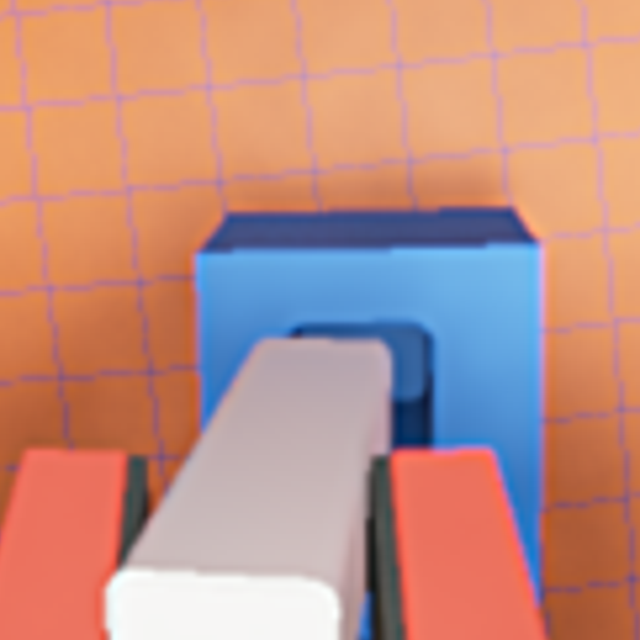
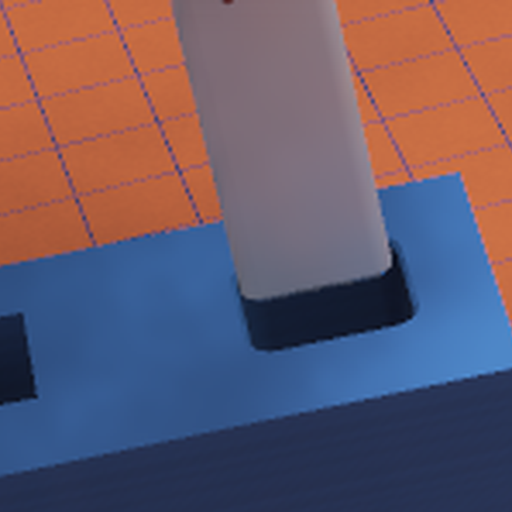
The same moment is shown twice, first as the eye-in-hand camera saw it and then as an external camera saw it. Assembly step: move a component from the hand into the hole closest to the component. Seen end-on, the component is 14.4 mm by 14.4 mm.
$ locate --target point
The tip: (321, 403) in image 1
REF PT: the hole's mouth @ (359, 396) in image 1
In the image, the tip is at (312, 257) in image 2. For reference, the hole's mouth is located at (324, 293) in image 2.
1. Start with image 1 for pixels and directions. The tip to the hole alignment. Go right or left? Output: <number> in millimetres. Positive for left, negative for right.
-4
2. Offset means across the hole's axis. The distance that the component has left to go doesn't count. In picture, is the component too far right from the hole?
No
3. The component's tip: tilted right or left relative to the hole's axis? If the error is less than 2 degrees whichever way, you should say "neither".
right
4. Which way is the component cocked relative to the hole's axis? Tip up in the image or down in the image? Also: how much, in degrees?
1 degree up
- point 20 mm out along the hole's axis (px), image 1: (355, 450)
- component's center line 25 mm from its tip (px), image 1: (294, 479)
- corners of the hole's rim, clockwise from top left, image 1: (284, 327), (432, 324), (433, 464), (287, 466)
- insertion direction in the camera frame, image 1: [0.08, 0.05, 1.00]
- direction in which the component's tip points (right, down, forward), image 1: [0.14, 0.03, 0.99]
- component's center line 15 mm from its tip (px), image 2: (279, 114)
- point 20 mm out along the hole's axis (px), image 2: (284, 105)
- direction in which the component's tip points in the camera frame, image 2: [0.12, 0.77, 0.63]
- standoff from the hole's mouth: 2 mm
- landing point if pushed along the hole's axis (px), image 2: (315, 272)
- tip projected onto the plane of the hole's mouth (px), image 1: (322, 399)
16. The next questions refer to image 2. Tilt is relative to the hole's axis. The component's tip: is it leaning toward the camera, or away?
toward
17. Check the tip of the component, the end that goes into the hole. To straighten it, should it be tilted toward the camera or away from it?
Away from it
